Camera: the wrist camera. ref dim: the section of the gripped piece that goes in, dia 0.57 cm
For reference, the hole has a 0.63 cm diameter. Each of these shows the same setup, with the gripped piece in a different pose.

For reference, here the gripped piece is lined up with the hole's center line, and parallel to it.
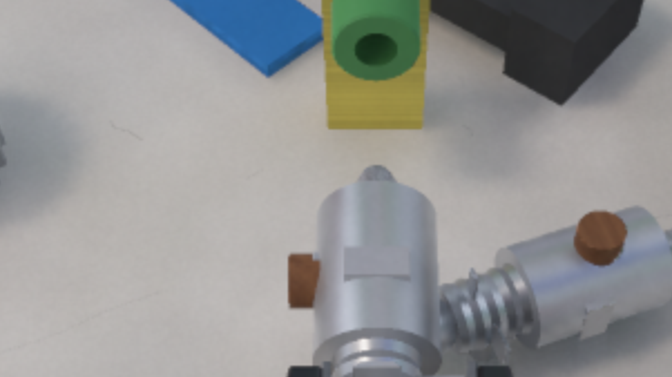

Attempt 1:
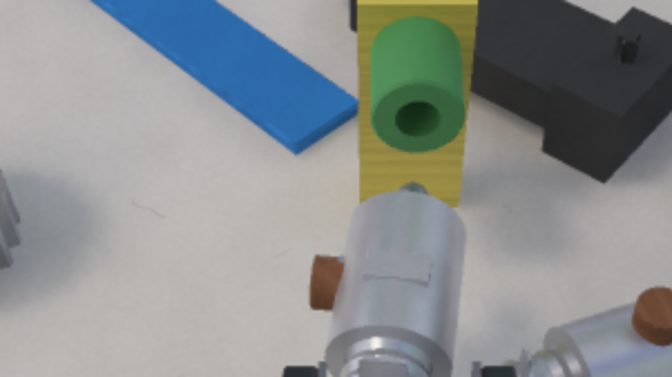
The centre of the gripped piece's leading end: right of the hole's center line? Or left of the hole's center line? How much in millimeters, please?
Left, 1 mm
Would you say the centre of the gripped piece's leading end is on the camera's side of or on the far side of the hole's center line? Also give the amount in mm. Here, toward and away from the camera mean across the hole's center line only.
Far side, 6 mm
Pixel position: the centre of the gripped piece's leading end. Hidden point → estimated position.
x=413, y=192
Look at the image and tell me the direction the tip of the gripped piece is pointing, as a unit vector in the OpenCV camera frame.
[0.13, -0.83, 0.55]
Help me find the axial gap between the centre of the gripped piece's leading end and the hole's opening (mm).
8 mm

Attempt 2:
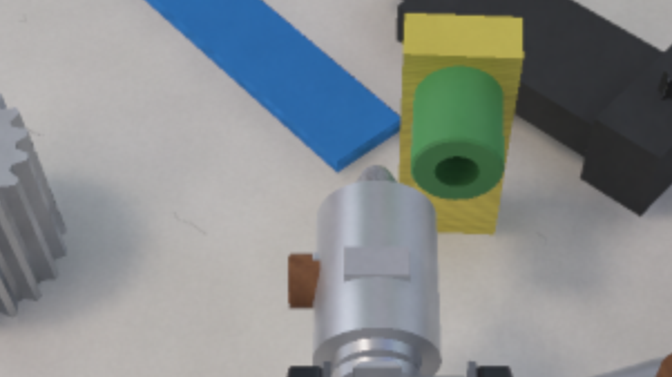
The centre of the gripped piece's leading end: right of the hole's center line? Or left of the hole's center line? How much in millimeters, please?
Left, 11 mm
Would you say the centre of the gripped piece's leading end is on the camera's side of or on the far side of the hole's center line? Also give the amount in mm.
Camera's side, 4 mm
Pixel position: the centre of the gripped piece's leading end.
x=376, y=174
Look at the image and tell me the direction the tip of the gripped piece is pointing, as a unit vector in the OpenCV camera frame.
[0.00, -0.88, 0.47]
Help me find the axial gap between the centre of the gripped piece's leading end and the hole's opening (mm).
4 mm

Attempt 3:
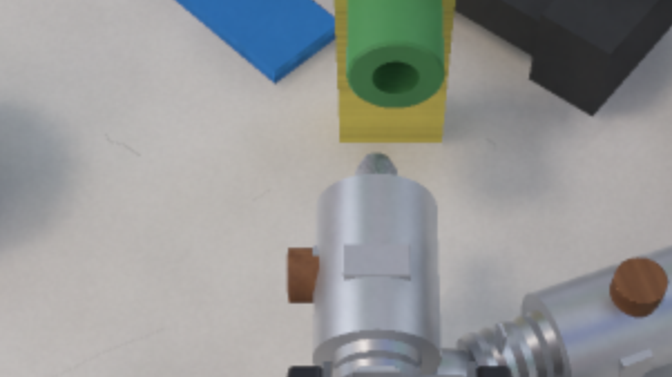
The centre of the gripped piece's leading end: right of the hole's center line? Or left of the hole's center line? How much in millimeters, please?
Left, 3 mm
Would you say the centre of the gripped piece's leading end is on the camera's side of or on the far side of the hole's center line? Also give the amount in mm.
Far side, 5 mm
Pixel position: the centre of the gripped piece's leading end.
x=376, y=161
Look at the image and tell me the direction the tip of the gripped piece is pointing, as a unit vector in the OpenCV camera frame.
[0.00, -0.91, 0.41]
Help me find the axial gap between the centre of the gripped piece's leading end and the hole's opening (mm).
9 mm

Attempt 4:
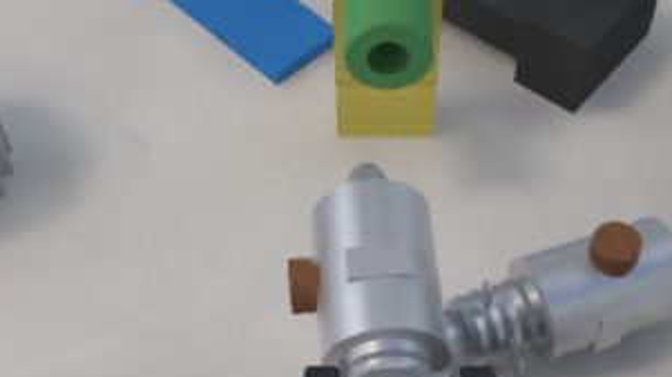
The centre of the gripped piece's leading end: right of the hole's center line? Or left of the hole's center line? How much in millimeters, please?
Left, 3 mm
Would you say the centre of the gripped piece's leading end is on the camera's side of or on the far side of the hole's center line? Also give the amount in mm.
0 mm
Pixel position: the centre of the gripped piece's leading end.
x=365, y=171
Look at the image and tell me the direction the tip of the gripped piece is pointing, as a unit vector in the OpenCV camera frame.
[-0.09, -0.89, 0.46]
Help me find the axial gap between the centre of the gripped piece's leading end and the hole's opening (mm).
21 mm

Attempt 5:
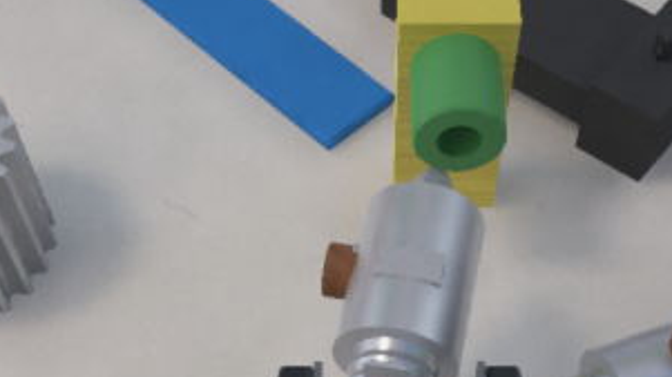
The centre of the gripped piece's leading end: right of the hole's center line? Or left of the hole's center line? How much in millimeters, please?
Left, 3 mm
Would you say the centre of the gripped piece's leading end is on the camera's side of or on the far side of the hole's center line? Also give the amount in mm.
0 mm
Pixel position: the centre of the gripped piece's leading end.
x=435, y=176
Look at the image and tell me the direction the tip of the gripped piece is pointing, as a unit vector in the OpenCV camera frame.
[0.19, -0.87, 0.46]
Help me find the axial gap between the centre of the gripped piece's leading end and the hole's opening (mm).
6 mm

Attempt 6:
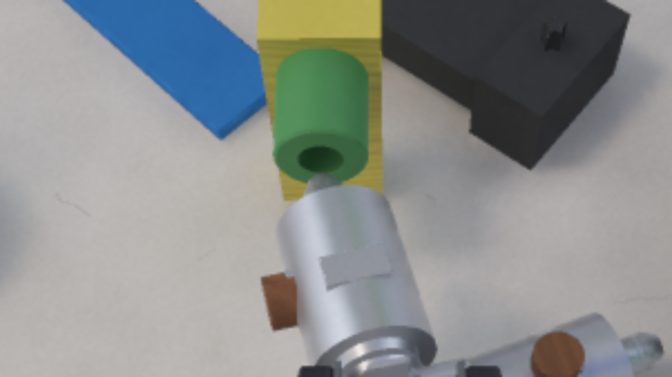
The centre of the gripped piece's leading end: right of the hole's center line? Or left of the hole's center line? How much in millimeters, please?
0 mm
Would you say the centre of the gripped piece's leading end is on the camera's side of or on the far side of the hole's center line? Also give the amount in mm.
0 mm
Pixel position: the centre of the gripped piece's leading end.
x=321, y=182
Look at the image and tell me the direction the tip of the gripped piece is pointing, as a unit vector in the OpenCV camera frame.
[-0.24, -0.85, 0.47]
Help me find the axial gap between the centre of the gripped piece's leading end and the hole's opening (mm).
4 mm
